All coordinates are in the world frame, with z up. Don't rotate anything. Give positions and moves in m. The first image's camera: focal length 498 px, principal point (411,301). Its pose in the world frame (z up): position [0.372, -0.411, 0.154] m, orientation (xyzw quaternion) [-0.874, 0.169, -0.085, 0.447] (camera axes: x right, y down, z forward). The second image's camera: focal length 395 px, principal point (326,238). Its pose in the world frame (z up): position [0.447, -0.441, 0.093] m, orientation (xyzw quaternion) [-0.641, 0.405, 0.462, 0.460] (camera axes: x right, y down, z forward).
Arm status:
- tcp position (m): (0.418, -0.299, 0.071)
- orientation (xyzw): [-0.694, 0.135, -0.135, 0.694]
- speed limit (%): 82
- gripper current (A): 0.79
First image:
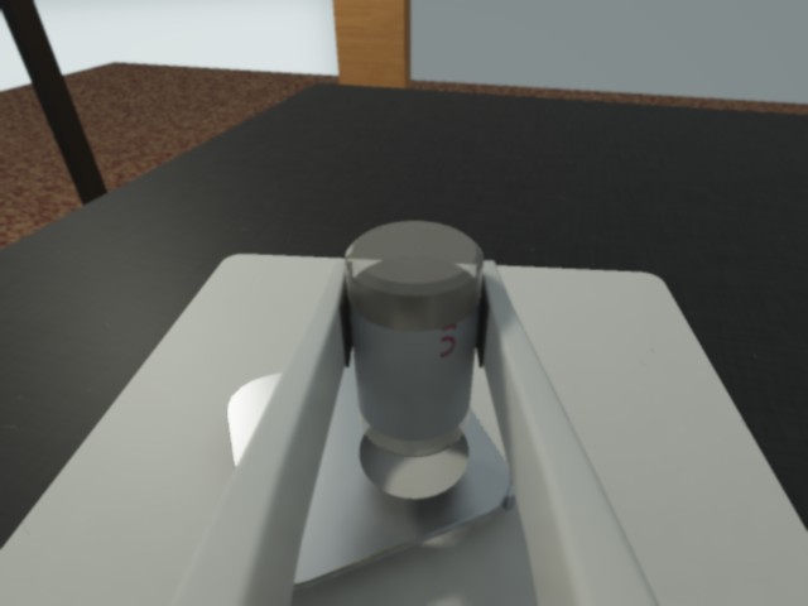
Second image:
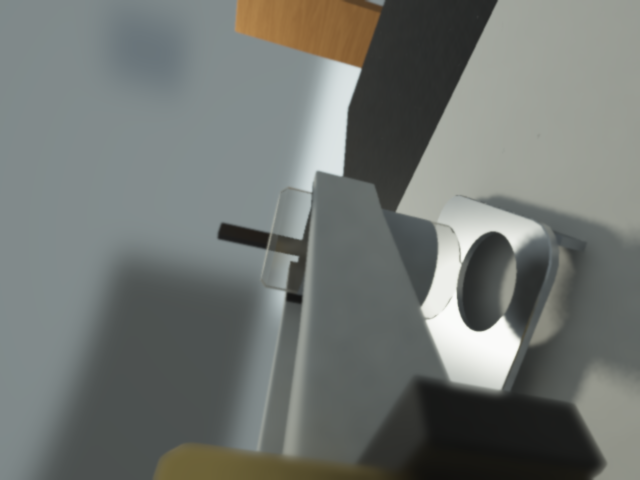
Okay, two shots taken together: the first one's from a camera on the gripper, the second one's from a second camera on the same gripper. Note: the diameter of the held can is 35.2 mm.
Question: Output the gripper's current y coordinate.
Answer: -0.299 m
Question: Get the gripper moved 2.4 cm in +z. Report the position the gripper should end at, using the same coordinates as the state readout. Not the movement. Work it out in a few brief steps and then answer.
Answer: Now at (0.418, -0.299, 0.071)
Move by (0.000, 0.000, 0.024)
x: 0.418 + 0.000 = 0.418
y: -0.299 + 0.000 = -0.299
z: 0.071 + 0.024 = 0.095
So: (0.418, -0.299, 0.095)
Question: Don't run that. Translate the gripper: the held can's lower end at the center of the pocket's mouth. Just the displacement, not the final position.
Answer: (0.000, 0.001, -0.018)
